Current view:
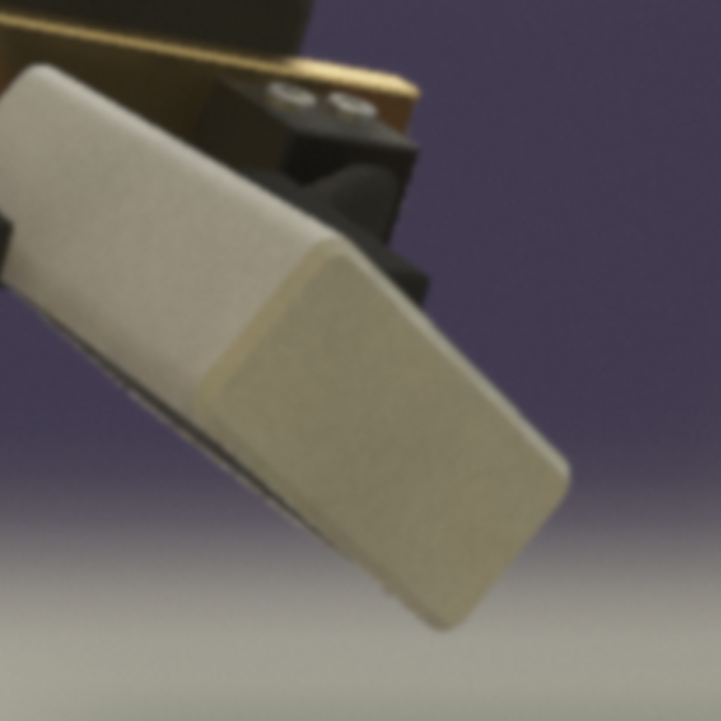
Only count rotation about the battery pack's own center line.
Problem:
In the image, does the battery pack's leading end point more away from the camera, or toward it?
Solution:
toward

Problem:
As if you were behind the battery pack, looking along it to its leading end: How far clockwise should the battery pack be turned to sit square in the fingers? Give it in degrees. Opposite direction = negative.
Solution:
+30
